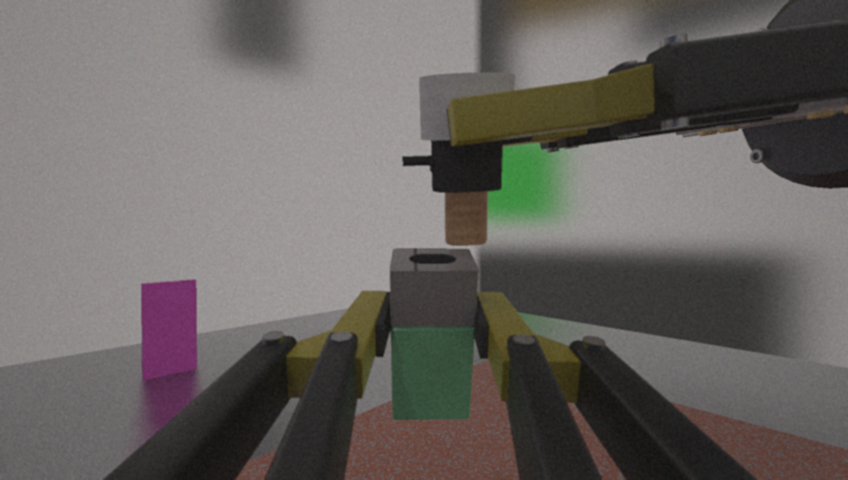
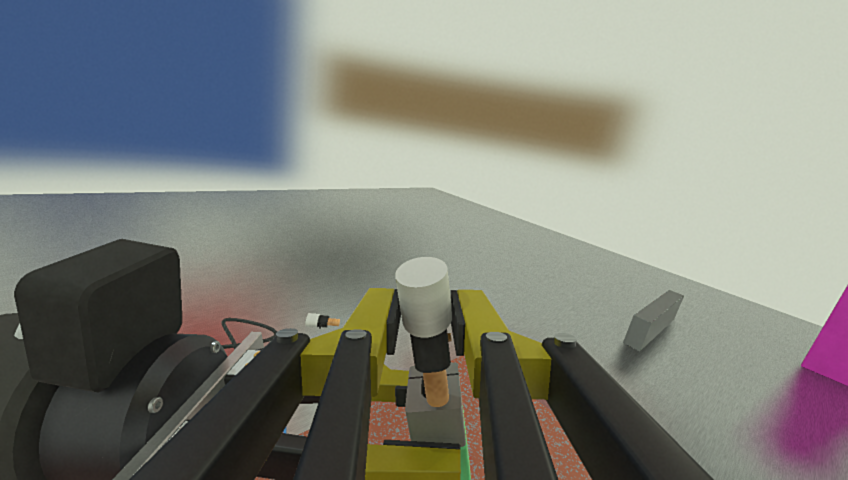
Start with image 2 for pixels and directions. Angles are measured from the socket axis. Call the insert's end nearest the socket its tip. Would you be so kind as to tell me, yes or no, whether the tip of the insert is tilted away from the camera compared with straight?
No
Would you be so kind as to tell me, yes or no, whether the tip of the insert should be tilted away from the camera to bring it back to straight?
Yes
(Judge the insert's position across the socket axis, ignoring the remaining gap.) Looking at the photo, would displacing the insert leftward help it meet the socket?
Yes
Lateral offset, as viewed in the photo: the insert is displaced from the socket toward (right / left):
Right
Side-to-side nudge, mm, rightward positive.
-1.1 mm
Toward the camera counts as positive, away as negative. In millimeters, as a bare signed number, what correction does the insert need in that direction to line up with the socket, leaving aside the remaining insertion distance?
-10.2
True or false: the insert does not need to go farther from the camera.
False
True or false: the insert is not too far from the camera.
True
